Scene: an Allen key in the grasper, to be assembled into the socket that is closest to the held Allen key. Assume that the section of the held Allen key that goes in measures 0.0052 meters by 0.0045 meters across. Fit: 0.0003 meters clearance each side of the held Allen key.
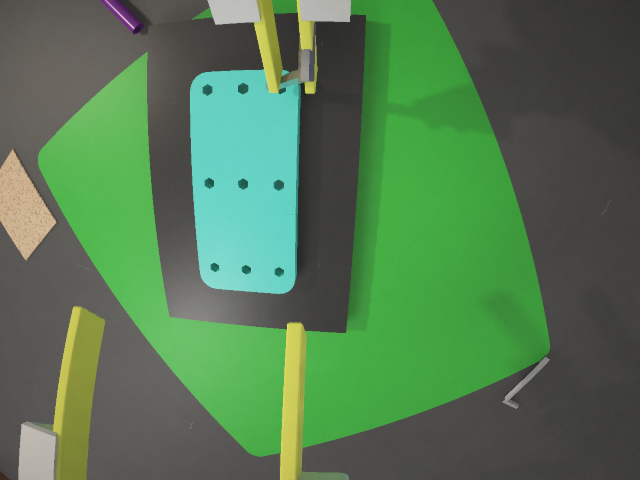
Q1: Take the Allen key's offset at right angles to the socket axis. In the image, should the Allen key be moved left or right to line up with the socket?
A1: Right
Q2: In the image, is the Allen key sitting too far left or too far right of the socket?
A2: Left
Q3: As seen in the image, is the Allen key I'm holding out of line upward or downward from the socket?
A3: upward
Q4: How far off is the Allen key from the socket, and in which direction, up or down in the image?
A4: 1 mm up
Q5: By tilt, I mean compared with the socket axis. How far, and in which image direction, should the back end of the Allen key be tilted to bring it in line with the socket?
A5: 25° to the left
